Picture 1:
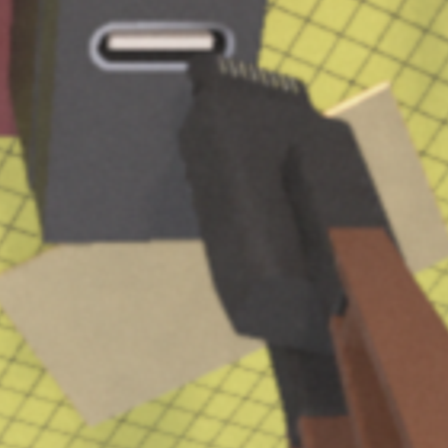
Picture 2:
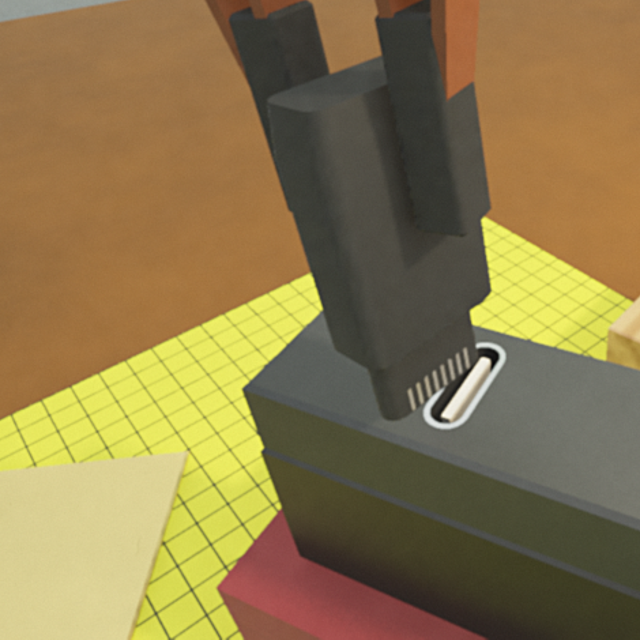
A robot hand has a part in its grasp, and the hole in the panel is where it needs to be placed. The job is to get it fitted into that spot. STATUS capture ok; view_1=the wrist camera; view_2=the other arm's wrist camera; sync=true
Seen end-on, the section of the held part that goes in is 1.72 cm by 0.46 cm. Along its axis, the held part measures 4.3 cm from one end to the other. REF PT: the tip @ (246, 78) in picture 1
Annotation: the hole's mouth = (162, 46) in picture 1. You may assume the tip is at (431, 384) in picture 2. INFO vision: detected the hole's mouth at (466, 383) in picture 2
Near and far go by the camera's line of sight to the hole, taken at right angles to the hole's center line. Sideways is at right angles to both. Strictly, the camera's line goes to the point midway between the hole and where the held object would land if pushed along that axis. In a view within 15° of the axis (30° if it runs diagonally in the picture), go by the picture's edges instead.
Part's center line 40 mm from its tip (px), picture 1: (319, 299)
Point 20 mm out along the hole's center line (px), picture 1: (195, 126)
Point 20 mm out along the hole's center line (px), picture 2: (456, 281)
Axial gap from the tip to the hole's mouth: 8.5 mm
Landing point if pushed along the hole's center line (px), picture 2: (436, 425)
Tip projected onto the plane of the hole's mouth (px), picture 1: (231, 46)
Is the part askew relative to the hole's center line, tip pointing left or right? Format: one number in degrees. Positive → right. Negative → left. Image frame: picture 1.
4
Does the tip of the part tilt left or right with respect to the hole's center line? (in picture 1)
Right
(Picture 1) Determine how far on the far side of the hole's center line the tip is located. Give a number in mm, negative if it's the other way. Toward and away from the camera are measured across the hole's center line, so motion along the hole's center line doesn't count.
4.4
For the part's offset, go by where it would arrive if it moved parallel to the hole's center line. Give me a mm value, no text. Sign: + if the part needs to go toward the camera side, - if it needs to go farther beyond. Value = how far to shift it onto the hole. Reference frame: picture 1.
4.4
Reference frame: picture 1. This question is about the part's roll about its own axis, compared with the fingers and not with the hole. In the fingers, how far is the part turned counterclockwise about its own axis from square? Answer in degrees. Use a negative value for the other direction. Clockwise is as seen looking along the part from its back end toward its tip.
-17
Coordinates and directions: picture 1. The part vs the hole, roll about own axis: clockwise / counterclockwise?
Clockwise
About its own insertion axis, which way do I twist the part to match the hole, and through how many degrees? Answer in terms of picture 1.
Counterclockwise, through 17 degrees.
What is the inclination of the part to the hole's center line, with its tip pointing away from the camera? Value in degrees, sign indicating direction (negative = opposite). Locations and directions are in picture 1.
-4
